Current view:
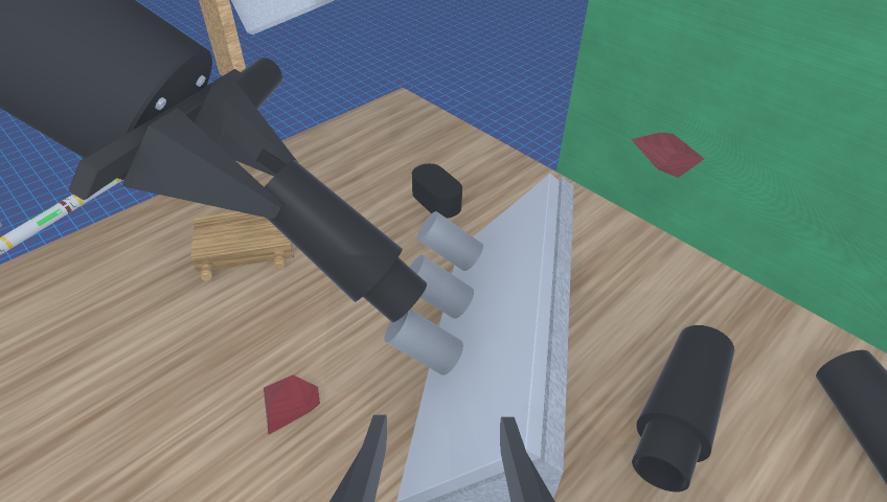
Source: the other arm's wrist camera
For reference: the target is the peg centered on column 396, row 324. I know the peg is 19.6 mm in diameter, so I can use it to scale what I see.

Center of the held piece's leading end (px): (409, 302)
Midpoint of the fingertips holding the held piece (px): (291, 195)
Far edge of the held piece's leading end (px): (404, 300)
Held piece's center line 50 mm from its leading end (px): (327, 230)
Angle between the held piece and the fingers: 10°
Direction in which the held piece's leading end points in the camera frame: [0.73, 0.67, 0.17]
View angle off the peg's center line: 72°
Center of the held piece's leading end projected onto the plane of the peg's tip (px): (414, 305)
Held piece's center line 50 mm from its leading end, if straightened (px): (317, 244)
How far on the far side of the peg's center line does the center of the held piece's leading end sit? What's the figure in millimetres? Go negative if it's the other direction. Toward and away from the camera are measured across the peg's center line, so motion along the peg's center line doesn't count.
-8.4
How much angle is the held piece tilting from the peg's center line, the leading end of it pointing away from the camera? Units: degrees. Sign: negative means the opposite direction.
-7
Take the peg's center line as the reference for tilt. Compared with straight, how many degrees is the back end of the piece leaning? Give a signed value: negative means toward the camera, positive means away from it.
+7°
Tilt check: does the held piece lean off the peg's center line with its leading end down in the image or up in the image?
Down
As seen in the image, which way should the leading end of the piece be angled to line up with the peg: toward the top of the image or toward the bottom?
top
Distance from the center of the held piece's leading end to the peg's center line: 14.6 mm
